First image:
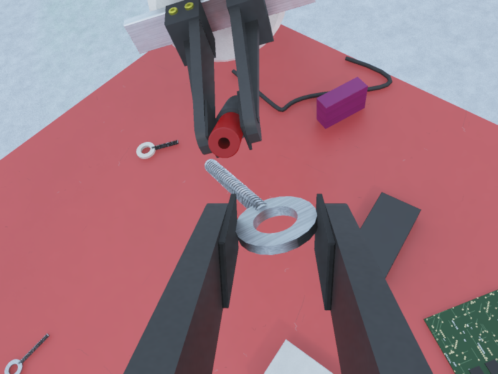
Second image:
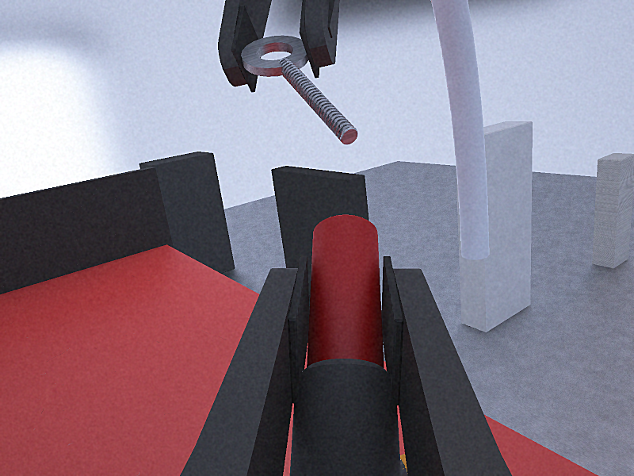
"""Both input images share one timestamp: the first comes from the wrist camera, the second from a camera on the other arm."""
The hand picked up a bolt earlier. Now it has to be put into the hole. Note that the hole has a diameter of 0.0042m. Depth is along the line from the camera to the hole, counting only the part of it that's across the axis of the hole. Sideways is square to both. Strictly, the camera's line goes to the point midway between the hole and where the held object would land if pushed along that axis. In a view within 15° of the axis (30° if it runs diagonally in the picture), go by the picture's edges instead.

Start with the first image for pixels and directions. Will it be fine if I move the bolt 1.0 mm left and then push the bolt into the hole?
Not yet. That move goes the wrong way. Tilt the bolt's tail end 26° left and 13° to the far side, pivoting on its tip. Shift the bolt 1.0 mm right. Then guide it straight in.
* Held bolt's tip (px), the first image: (210, 165)
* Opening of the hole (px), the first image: (223, 143)
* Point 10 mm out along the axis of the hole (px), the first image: (220, 152)
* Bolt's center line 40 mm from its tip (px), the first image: (277, 224)
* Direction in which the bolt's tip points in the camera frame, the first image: [-0.42, -0.35, 0.84]
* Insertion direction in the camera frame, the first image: [0.06, -0.39, 0.92]
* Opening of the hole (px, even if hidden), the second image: (345, 233)
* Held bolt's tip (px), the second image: (349, 136)
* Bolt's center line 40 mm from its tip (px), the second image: (275, 55)
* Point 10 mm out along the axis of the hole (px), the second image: (345, 189)
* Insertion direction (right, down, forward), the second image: [-0.03, 0.81, -0.58]
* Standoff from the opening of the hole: 23.4 mm
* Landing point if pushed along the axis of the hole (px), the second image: (350, 231)
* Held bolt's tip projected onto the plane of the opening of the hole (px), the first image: (221, 142)
